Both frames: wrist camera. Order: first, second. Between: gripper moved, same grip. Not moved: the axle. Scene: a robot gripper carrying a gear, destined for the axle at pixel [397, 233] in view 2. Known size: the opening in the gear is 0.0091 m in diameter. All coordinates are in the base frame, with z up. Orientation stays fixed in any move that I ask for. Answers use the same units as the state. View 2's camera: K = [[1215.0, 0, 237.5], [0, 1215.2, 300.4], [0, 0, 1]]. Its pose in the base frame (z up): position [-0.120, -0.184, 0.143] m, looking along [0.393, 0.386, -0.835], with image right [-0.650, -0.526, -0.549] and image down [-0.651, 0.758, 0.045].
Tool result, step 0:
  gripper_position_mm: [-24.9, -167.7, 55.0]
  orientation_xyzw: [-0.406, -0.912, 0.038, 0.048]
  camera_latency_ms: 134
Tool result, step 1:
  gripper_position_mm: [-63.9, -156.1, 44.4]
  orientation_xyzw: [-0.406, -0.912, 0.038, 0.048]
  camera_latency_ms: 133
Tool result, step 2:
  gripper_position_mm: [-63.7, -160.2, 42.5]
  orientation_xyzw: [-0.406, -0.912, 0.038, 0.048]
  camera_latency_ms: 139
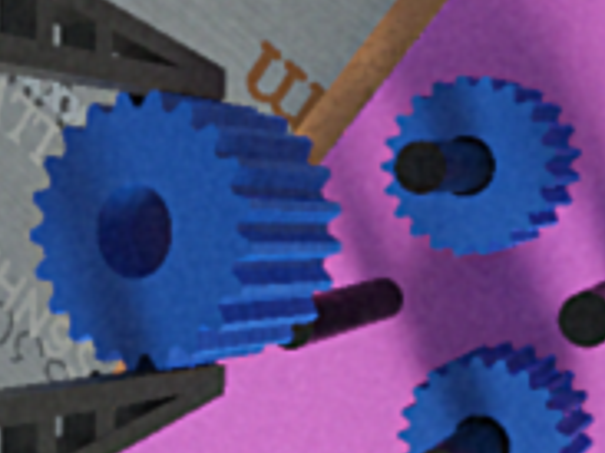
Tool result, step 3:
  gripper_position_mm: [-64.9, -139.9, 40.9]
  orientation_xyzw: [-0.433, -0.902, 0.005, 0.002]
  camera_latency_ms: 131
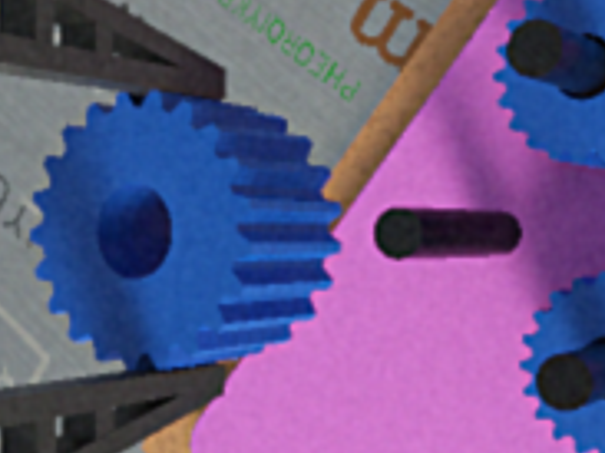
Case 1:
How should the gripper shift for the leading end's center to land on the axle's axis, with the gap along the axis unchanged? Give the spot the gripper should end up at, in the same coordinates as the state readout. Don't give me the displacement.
[-65.0, -139.9, 40.9]
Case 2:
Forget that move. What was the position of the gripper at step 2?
[-63.7, -160.2, 42.5]
